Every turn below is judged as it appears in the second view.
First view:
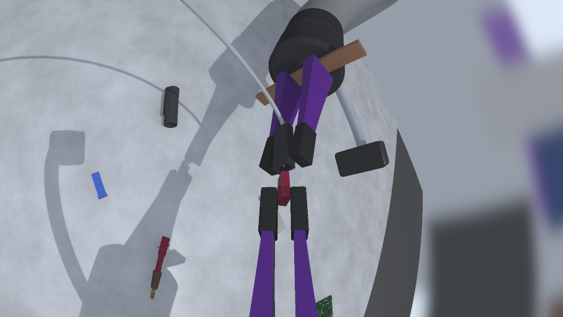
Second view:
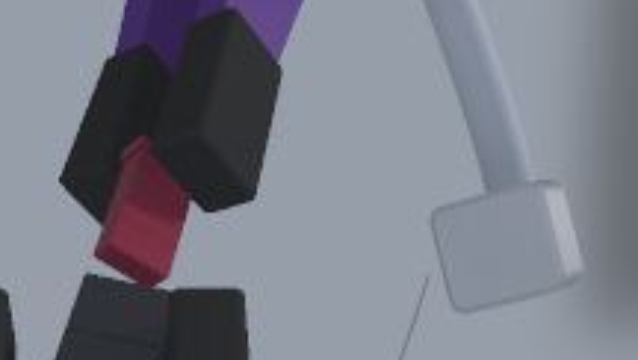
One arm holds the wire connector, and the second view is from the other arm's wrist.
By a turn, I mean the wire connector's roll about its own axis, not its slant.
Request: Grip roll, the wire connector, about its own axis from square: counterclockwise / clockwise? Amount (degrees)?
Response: counterclockwise, 18°
